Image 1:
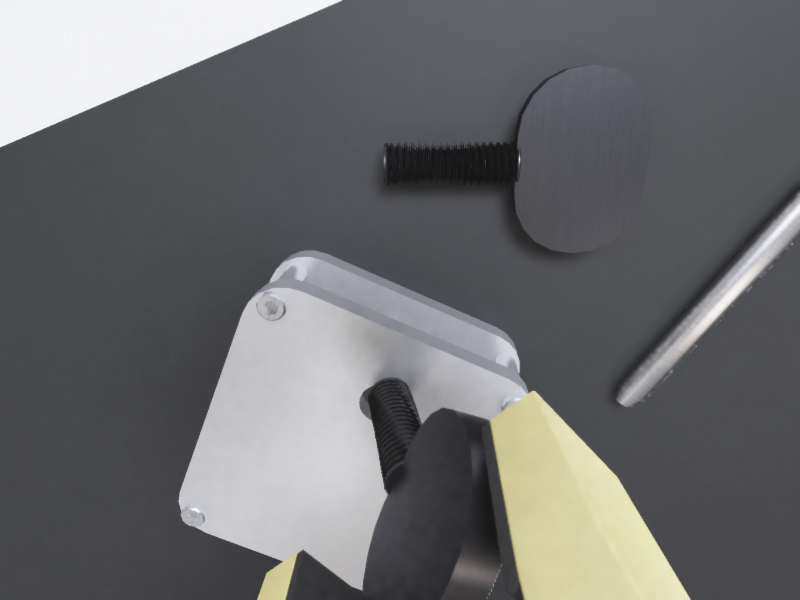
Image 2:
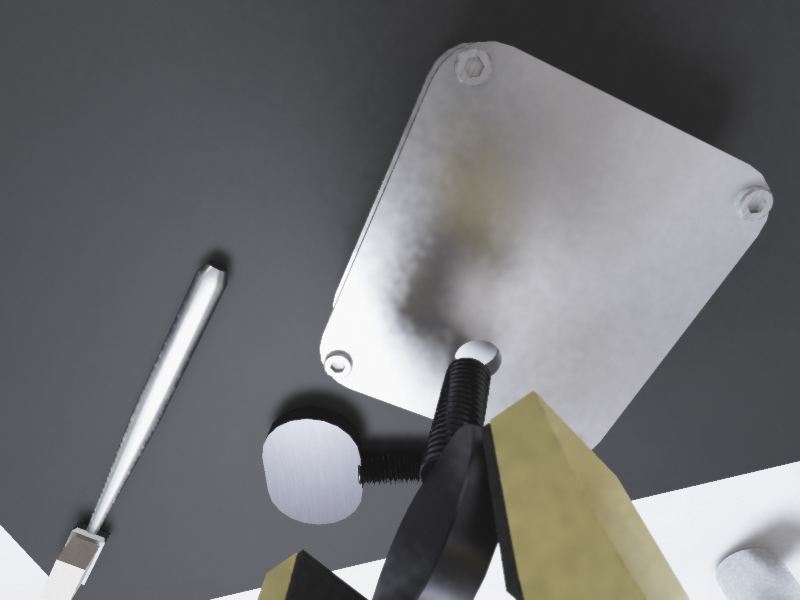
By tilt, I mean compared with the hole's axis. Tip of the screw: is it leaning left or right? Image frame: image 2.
Right.

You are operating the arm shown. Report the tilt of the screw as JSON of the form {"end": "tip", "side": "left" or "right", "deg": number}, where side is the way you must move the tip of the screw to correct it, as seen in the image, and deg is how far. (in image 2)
{"end": "tip", "side": "left", "deg": 13}

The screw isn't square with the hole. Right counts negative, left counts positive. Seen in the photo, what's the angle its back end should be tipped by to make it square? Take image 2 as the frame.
-13°

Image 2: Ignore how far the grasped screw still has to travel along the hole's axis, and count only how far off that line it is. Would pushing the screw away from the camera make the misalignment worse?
Yes

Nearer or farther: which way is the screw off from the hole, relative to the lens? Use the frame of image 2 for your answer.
Farther

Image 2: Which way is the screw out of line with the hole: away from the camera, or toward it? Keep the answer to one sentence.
It is out of line away from the camera.

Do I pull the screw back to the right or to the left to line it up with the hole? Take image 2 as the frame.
right

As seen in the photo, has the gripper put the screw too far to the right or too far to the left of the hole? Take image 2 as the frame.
It has put it too far to the left.
